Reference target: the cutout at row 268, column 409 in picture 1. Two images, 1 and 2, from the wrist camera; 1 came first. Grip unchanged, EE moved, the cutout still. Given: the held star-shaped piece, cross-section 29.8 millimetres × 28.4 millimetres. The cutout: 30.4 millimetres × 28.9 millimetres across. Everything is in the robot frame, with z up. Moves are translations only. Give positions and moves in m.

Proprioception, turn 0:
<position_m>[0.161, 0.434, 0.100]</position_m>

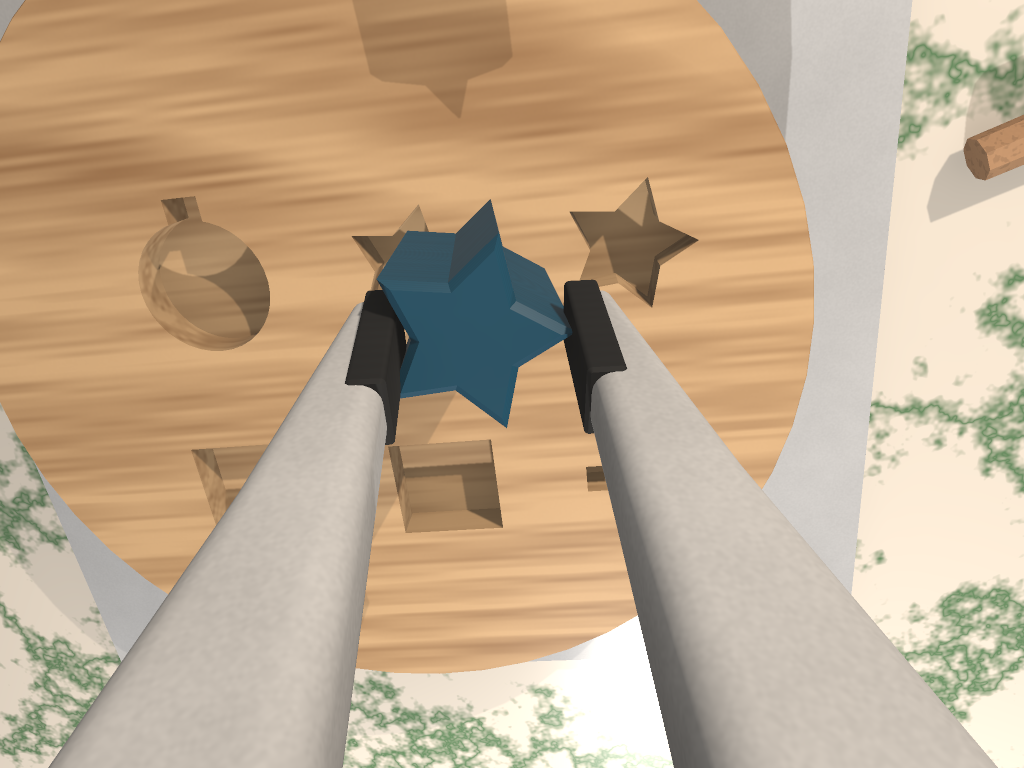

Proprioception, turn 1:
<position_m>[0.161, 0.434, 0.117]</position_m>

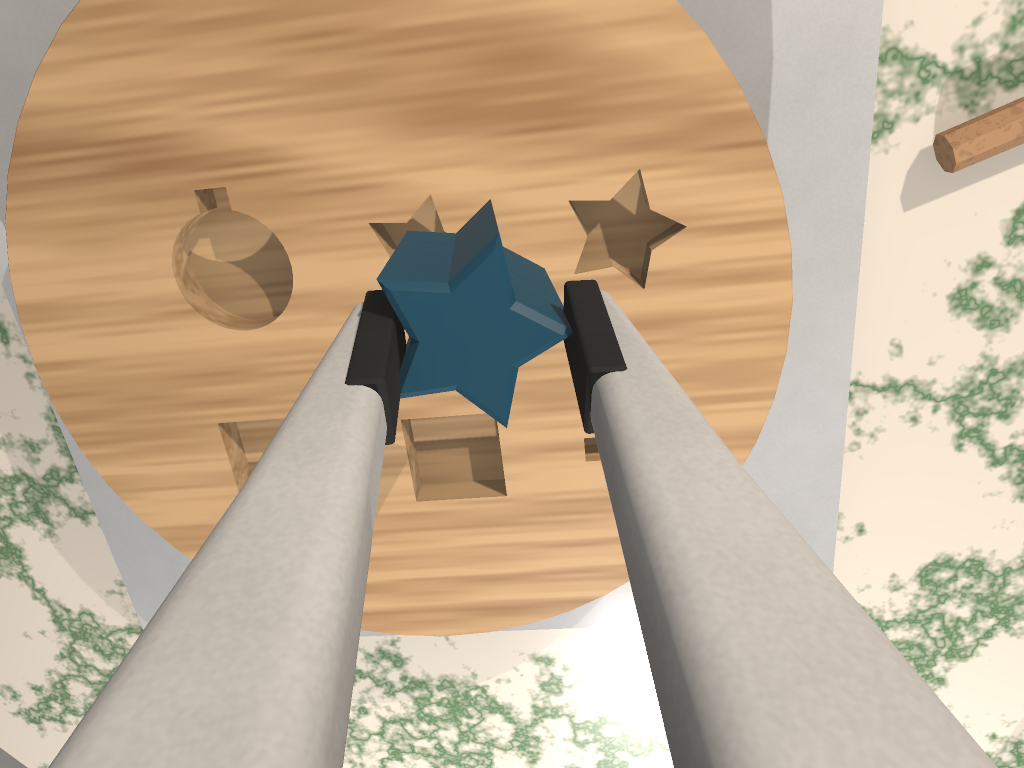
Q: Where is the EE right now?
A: [0.161, 0.434, 0.117]

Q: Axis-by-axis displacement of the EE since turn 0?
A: [0.000, 0.000, 0.017]

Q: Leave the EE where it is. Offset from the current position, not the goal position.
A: [0.000, 0.000, 0.000]
